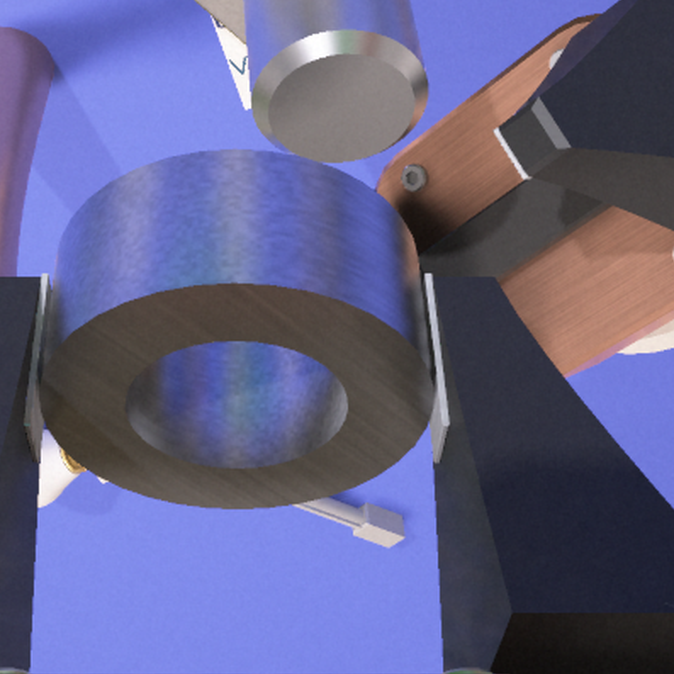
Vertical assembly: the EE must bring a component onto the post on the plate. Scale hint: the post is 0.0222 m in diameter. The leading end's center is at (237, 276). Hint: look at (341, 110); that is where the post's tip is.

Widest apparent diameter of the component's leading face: 361 px
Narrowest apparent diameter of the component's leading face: 233 px
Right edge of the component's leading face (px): (418, 264)
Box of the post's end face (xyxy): [268, 54, 414, 162]
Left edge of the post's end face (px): (268, 118)
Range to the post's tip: 16.2 cm
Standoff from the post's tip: 24.6 mm
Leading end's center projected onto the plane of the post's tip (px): (228, 125)
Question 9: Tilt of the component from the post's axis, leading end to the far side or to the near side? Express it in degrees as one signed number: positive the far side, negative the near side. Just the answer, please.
0
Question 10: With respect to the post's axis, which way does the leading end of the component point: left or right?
Right
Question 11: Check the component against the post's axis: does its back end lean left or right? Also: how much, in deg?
3° left
